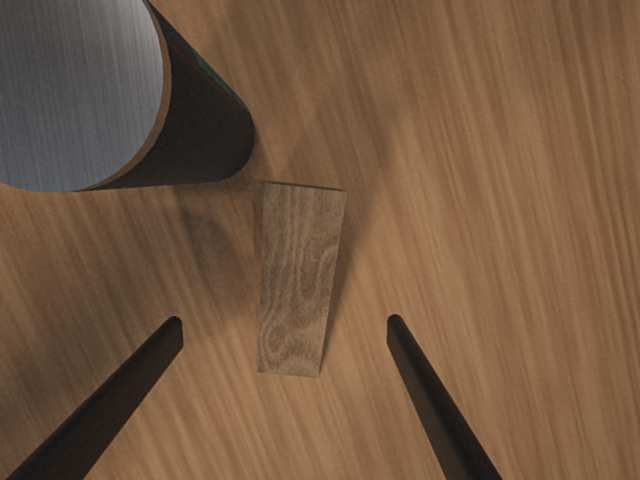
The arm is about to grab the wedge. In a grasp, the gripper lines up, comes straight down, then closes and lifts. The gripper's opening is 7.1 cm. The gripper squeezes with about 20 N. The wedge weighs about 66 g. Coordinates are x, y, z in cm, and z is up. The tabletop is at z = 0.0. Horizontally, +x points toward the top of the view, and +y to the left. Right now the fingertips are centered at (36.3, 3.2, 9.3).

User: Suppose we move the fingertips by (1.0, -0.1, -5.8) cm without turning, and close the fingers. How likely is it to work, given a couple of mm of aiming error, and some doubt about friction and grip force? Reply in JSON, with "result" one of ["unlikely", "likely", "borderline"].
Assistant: {"result": "unlikely"}

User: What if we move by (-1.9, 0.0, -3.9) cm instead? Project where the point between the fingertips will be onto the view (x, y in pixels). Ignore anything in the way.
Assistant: (292, 336)

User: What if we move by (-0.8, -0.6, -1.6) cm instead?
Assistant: (305, 335)
